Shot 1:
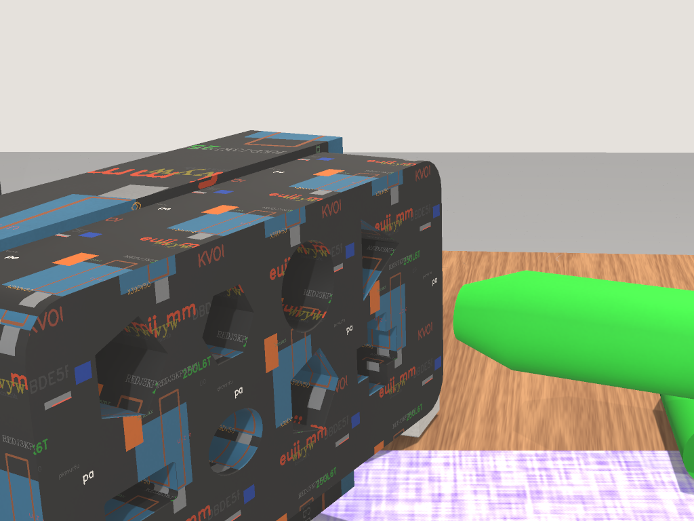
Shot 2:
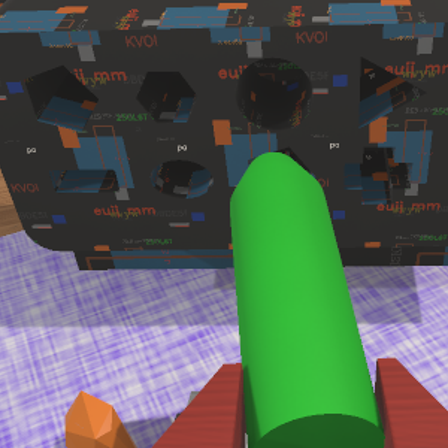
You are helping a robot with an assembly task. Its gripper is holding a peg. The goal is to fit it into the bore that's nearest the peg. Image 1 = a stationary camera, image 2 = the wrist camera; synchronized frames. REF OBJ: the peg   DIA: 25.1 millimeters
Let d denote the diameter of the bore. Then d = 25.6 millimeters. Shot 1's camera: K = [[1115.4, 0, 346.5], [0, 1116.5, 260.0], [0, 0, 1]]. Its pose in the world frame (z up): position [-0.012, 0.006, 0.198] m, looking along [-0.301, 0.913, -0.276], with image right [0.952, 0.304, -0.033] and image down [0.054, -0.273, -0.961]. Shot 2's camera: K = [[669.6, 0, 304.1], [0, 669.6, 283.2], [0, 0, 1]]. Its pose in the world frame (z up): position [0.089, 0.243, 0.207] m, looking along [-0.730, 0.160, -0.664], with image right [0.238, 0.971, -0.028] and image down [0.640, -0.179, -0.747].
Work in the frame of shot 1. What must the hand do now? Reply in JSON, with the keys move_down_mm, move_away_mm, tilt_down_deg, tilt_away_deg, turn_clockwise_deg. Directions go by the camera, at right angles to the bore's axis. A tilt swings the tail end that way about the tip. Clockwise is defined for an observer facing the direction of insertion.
{"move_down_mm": -0.3, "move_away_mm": -1.9, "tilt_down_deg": 1, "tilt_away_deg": -8, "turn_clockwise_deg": 0}

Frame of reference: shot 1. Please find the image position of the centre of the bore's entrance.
[308, 286]

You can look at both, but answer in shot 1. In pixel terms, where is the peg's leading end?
[462, 312]

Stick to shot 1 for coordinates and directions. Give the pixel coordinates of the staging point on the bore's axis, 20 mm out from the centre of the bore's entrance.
[371, 296]

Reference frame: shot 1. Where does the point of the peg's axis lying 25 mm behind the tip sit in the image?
[559, 325]

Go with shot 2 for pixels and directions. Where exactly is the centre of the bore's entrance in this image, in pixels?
[274, 95]

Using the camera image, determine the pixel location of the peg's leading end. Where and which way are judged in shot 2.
[272, 174]

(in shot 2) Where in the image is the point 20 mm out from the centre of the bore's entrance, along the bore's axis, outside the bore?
[271, 125]

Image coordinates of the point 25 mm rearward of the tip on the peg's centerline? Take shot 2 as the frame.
[281, 230]

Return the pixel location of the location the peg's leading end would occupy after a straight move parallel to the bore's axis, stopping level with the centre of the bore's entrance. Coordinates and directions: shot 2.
[279, 98]

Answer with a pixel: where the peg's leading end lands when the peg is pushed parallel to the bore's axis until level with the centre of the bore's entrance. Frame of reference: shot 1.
[312, 287]
